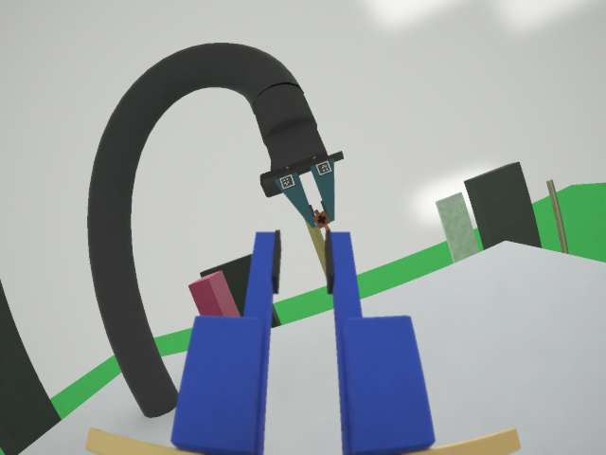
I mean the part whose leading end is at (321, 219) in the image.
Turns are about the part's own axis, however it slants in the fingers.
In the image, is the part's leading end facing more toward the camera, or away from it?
Toward
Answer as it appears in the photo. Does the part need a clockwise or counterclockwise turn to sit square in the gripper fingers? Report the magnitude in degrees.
Clockwise, 13 degrees
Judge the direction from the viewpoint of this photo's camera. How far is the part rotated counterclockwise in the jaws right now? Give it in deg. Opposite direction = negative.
+13
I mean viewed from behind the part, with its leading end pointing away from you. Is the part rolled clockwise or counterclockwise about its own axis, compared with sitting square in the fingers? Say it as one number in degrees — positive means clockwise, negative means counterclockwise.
+13
